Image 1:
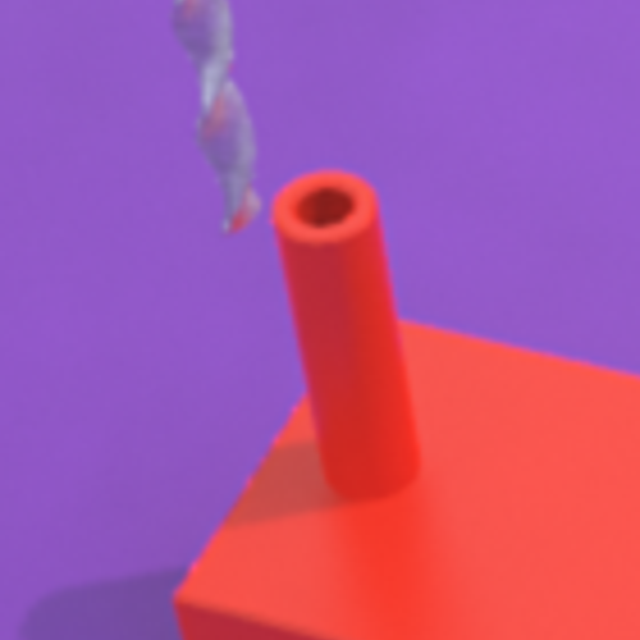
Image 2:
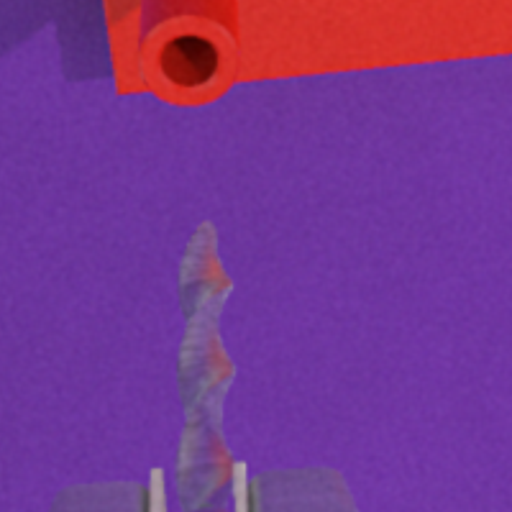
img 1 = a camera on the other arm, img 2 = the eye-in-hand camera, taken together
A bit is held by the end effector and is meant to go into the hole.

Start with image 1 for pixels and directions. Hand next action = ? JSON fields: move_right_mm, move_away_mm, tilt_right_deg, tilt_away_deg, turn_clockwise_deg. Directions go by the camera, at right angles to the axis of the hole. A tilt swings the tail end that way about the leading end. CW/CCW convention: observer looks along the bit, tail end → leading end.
{"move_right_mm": 7.4, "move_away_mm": 11.2, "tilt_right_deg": 0, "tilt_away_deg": 0, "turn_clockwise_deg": 0}
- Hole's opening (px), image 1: (324, 204)
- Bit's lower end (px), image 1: (240, 217)
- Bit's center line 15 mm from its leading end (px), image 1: (213, 84)
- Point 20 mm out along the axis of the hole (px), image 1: (292, 34)
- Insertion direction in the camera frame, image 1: [0.03, 0.70, 0.72]
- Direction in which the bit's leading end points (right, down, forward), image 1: [0.03, 0.70, 0.71]
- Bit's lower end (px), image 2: (205, 243)
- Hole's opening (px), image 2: (189, 63)
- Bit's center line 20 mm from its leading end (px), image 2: (206, 378)
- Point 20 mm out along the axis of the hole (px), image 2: (188, 175)
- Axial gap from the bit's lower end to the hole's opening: 10.1 mm
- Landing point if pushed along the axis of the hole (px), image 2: (204, 185)
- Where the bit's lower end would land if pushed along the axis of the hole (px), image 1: (258, 301)

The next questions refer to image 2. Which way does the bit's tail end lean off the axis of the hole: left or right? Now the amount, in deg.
0 degrees
